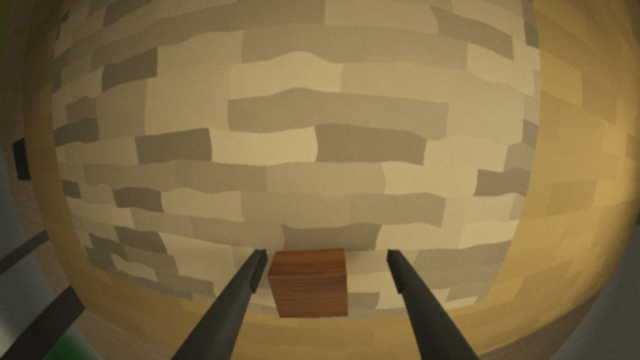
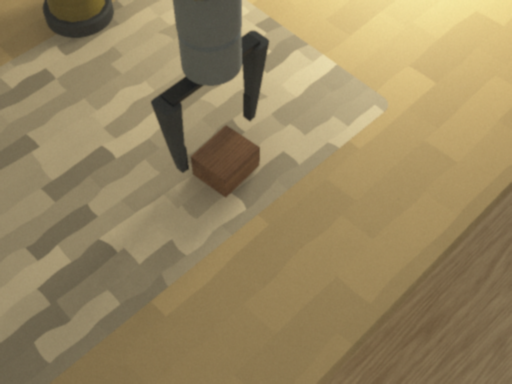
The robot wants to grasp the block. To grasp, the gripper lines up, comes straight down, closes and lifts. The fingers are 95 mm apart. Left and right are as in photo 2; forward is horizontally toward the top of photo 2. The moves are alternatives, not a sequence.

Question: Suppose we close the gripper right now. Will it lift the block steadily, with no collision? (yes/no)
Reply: no

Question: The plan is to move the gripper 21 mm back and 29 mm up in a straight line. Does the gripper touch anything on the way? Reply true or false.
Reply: false

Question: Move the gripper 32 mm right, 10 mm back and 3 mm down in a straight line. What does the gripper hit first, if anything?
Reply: The block

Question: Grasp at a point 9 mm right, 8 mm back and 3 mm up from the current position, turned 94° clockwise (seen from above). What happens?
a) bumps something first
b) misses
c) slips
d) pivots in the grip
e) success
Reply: e

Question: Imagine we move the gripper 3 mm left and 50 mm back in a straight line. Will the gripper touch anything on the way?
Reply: Yes.

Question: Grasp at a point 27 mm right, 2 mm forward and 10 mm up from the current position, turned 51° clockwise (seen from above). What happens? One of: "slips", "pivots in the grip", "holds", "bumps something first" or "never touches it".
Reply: slips

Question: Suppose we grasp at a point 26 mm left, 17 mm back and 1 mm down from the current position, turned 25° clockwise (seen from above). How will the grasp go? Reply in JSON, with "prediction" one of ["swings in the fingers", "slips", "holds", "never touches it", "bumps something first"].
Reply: {"prediction": "bumps something first"}

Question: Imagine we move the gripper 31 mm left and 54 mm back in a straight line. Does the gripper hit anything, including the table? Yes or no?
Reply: Yes

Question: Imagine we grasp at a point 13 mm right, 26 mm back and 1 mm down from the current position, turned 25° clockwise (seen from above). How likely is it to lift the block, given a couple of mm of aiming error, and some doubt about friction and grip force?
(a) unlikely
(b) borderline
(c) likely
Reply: c
